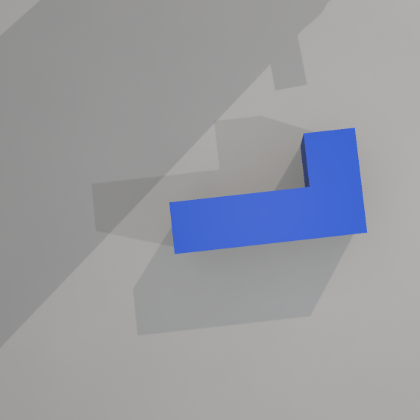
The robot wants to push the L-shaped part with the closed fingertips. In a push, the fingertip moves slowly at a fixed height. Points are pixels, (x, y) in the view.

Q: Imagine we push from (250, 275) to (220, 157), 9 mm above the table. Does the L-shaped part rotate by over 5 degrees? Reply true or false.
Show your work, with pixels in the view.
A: In the view, it goes mostly up.
The center of mass is at (282, 205).
The push's line passes left of the center of mass.
Pushing up, left of the center of mass, turns it clockwise.
Answer: true
